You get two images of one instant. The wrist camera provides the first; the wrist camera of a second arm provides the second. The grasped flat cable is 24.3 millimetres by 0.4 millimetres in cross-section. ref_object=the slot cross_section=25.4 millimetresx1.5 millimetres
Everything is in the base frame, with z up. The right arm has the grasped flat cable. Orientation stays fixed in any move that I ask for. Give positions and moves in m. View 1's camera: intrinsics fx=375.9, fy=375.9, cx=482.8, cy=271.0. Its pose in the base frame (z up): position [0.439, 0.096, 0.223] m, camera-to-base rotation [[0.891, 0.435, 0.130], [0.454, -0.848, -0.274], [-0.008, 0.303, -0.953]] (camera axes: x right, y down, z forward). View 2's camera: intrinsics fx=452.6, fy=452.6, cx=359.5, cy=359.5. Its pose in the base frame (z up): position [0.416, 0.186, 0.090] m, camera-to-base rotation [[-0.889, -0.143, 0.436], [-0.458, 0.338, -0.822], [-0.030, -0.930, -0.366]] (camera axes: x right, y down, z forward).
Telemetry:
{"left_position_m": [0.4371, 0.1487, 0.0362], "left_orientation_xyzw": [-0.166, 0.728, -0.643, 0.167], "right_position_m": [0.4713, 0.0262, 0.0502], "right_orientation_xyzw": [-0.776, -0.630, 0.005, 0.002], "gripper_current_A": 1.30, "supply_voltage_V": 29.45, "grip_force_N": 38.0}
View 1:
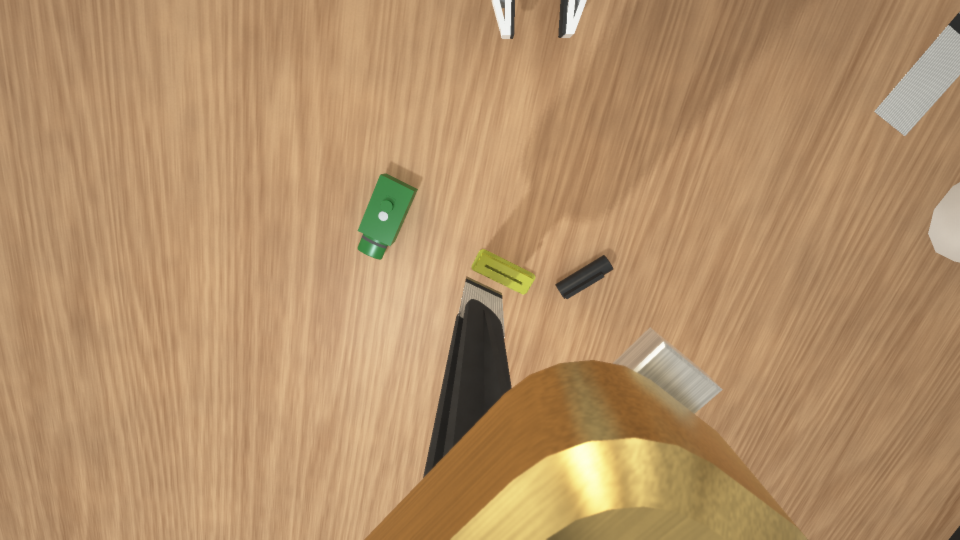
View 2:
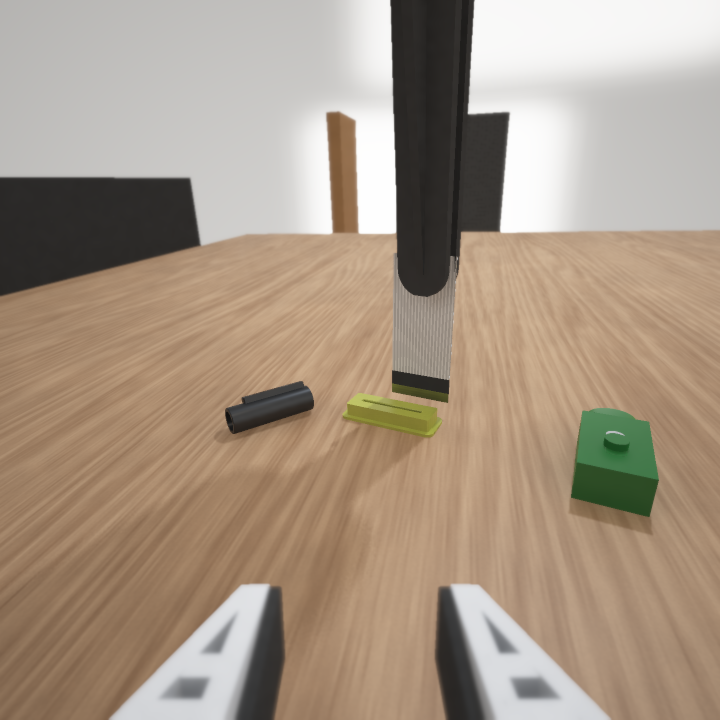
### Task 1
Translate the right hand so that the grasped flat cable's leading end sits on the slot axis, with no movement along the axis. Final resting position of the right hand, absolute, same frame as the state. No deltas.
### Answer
[0.4790, 0.0373, 0.0502]
